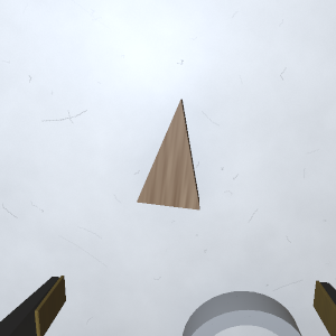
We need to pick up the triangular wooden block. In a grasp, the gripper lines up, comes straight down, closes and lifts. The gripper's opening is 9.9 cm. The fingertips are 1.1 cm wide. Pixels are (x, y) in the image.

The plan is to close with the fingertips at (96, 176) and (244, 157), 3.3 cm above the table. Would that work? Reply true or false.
false
